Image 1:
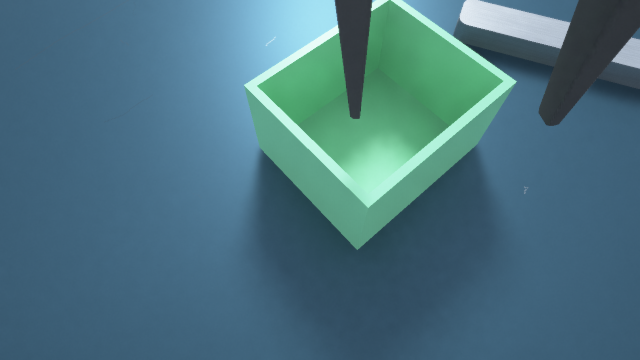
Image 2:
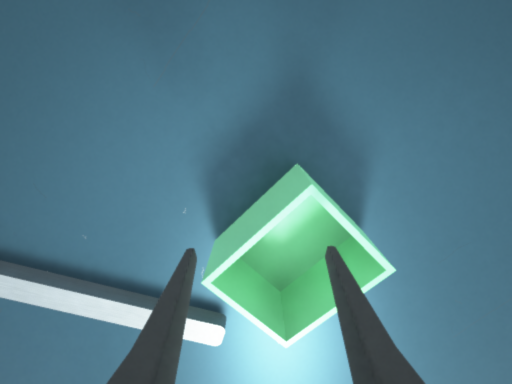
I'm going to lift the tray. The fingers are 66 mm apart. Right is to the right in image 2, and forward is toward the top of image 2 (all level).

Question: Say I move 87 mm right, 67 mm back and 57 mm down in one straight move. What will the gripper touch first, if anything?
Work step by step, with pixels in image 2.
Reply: Path of the gripper's tip: (260, 252) to (365, 284)
Height above the table: 70 mm to 13 mm
After 48 mm, a finger hits the tray at (373, 280).
Answer: The tray
